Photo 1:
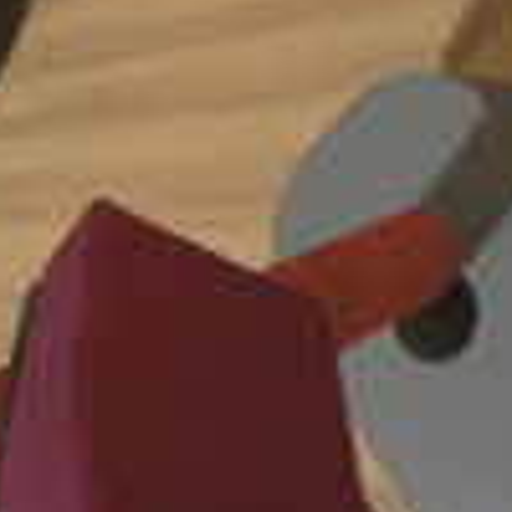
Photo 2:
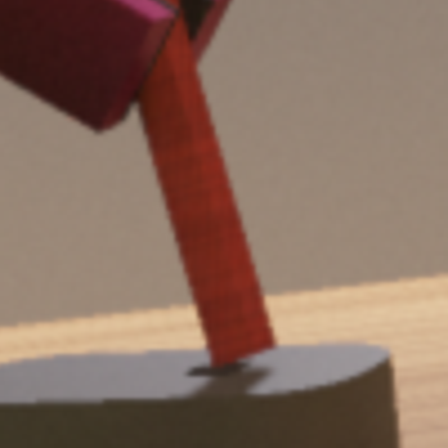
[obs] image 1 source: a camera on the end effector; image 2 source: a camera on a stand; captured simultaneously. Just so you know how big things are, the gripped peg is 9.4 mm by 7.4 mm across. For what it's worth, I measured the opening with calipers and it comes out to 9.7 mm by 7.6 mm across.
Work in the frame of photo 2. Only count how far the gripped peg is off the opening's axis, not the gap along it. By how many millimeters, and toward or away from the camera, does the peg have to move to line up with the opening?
4 mm away from the camera.

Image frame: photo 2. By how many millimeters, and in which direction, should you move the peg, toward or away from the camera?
4 mm away from the camera

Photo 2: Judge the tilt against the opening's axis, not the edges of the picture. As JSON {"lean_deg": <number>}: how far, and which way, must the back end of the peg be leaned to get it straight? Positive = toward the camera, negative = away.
{"lean_deg": 8}

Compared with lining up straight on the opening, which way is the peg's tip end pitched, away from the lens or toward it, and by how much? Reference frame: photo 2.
Toward the lens, 8°

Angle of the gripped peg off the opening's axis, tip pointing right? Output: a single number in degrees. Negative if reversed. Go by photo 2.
10

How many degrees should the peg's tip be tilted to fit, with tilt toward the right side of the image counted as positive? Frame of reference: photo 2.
-10°
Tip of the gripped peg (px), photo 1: [408, 254]
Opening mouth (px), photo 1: [432, 311]
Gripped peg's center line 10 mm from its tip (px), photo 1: [347, 284]
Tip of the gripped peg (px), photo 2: [248, 355]
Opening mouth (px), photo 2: [222, 369]
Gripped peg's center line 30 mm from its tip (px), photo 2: [181, 125]
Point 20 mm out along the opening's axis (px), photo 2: [204, 213]
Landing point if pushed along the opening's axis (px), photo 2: [249, 372]
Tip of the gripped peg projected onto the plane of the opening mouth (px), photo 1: [421, 253]
